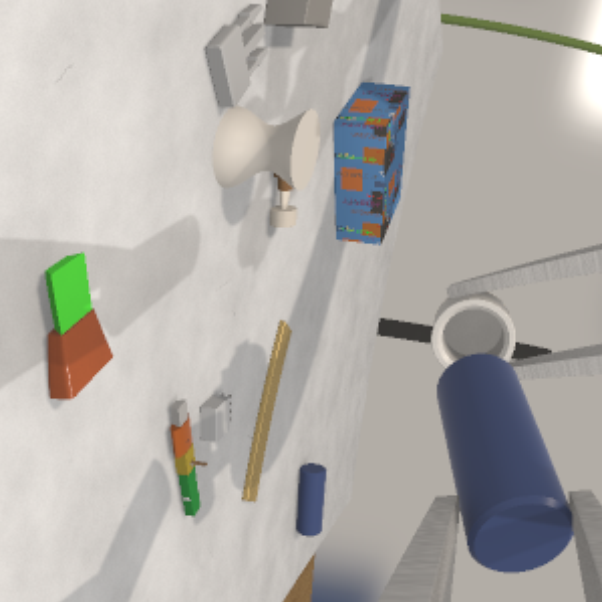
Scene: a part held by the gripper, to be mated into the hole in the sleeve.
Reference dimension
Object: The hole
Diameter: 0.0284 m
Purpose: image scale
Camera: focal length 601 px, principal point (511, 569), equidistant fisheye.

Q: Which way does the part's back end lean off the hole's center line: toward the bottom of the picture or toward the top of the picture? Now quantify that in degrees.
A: 13° down
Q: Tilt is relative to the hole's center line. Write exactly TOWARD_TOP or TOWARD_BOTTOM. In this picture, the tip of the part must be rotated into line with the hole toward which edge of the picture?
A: TOWARD_BOTTOM
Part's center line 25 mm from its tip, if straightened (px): (479, 414)
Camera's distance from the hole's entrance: 27.6 cm
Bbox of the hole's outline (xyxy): [441, 309, 504, 369]
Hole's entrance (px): (473, 339)
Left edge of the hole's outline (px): (441, 341)
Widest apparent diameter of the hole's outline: 63 px
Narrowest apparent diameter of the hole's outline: 59 px
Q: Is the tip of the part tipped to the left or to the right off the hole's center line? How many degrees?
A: 7° left
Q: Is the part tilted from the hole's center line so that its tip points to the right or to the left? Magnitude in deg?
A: 7° left
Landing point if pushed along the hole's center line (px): (473, 335)
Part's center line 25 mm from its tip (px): (490, 430)
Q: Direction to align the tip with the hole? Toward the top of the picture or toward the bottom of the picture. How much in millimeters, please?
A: 2 mm down
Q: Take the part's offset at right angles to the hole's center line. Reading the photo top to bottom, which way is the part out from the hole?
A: Toward the top
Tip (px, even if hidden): (477, 387)
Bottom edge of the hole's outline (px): (474, 369)
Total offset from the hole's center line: 2 mm
